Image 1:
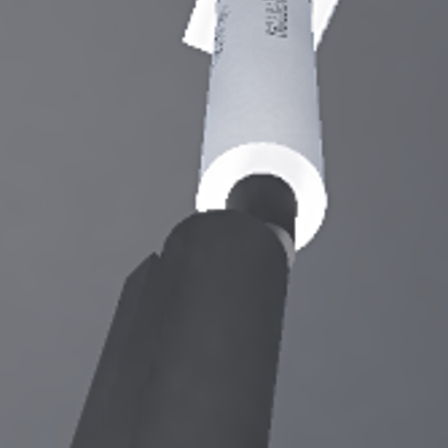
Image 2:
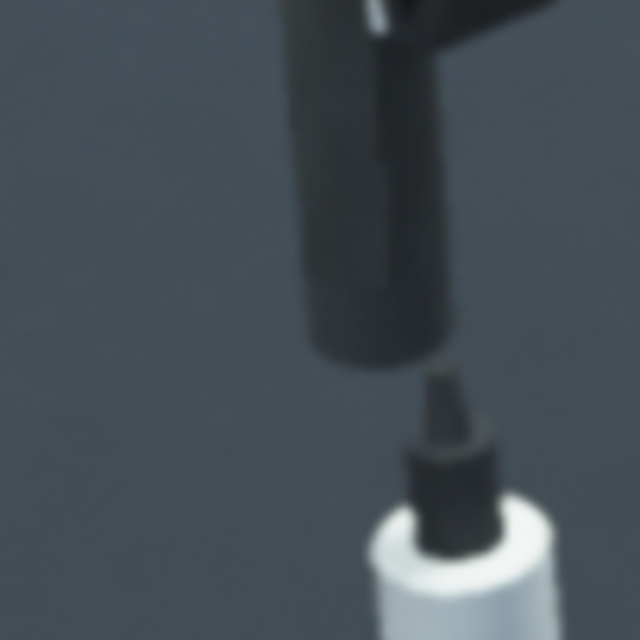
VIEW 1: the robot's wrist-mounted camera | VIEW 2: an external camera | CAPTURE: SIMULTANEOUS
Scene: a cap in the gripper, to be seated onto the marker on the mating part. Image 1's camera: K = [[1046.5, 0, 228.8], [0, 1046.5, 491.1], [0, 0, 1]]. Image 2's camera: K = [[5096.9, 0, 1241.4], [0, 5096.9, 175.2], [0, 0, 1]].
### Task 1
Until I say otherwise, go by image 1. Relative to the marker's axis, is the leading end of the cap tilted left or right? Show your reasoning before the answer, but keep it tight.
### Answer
Leading end at (225, 265)
20 mm back along its center line: (198, 396)
If it were straight, that would be at (217, 400)
The difference has a component of 19.1 px left
At about 12.52 px/mm, that's 19.1 / 12.52 = 1.5 mm
Its back end leans asin(1.5 / 20) = 4° that way, so its leading end points right
Answer: right
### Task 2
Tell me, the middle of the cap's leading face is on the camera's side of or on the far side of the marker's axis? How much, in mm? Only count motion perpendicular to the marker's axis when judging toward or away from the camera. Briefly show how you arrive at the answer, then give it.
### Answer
Image 1: leading end at (225, 265), marker at (260, 288)
Image 2: leading end at (381, 330), marker at (441, 367)
Let g be the gap along the axis, d the offset away from image 1's camera, and s the offset to the right in image 1
s ≈ -3.5 mm
In image 1 it looks -2.1 mm out along the axis: 0.54 g + 0.84 d + 0.02 s = -2.1
In image 2 it looks 3.6 mm out along the axis: 0.85 g + 0.3 d + 0.43 s = 3.6
Solving: g = 8.9 mm, d = -8.1 mm
Answer: 8.1 mm to the camera's side
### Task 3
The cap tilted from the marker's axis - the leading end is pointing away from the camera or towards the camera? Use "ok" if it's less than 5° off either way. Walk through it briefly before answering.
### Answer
If it were straight, the cap would be seen about 32° from end-on
It's seen about 32° from end-on
Its back end leans 32 - 32 = 0°
Answer: ok
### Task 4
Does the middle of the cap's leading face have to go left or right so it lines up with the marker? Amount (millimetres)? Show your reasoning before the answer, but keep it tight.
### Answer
Leading end at (225, 265), marker at (260, 288)
Gap along the axis ≈ 8.9 mm
Pushed straight on, it lands at (227, 217)
Its miss has a component of 34.6 px left
Scale that way ≈ 9.76 px/mm
Offset = 34.6 / 9.76 = 3.5 mm
Answer: 3.5 mm right
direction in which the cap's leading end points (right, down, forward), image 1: [0.11, -0.68, 0.73]
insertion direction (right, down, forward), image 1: [0.03, -0.69, 0.72]
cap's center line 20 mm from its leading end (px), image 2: (366, 127)
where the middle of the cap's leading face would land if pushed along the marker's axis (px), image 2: (392, 420)
